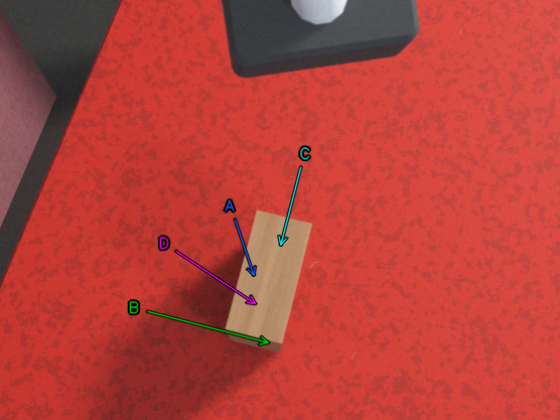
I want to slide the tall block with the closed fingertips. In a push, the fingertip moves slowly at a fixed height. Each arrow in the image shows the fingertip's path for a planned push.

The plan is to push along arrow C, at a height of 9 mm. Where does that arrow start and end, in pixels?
From (300, 166) to (280, 244)

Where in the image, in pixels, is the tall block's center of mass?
(269, 285)

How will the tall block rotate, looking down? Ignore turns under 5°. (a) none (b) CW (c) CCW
a
